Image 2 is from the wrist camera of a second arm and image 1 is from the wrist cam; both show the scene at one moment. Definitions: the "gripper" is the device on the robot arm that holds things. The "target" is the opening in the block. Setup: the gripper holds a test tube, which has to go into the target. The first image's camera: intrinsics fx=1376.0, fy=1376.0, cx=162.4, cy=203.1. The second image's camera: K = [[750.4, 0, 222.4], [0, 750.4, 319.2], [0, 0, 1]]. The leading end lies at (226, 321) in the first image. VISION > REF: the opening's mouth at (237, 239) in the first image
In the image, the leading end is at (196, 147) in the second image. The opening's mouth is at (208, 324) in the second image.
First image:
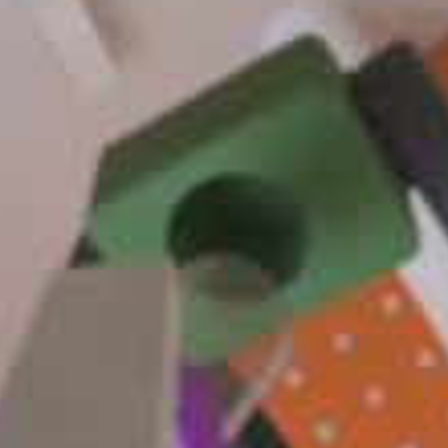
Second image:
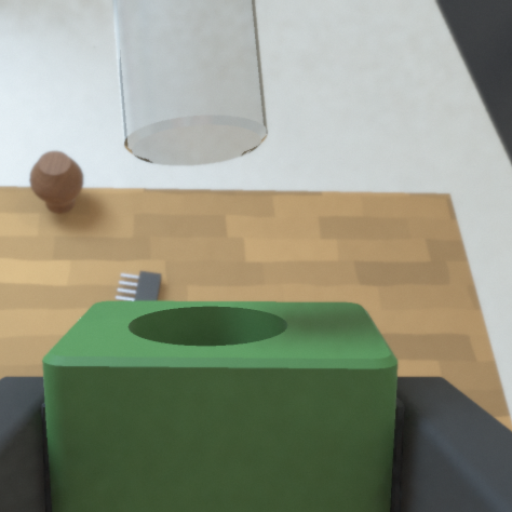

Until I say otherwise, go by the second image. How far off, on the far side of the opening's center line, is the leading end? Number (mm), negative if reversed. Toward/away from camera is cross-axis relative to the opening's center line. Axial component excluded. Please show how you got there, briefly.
The second image: leading end at (196, 147), opening at (208, 324)
The first image: leading end at (226, 321), opening at (237, 239)
Let g be the gap along the axis, d the offset away from the second image's camera, and s the offset to the right in the second image
s ≈ -1.5 mm
In the second image it looks 26.8 mm out along the axis: 0.97 g + 0.25 d = 26.8
In the first image it looks 12.6 mm out along the axis: 0.44 g - 0.73 d - 0.52 s = 12.6
Solving: g = 27.5 mm, d = 0.4 mm
Answer: 0.4
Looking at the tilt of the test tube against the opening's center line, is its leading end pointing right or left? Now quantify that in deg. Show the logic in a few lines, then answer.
Leading end at (196, 147)
20 mm back along its center line: (185, 19)
If it were straight, that would be at (195, 5)
The difference has a component of 10.3 px left
At about 6.72 px/mm, that's 10.3 / 6.72 = 1.5 mm
Its rear end leans asin(1.5 / 20) = 4° that way, so its leading end points right
Answer: 4° right
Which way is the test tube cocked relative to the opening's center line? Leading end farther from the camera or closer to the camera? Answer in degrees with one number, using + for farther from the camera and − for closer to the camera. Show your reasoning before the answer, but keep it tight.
If it were straight, the test tube would be seen about 89° from end-on
It's seen about 107° from end-on
Its rear end leans 107 - 89 = 18° farther from the camera, so its leading end points closer to the camera
Answer: -18
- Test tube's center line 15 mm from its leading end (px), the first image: (200, 350)
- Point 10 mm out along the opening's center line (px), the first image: (237, 266)
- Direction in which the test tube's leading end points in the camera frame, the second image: [0.09, 0.99, -0.08]
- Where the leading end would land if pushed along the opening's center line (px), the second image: (198, 323)
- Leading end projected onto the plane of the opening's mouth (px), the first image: (228, 241)
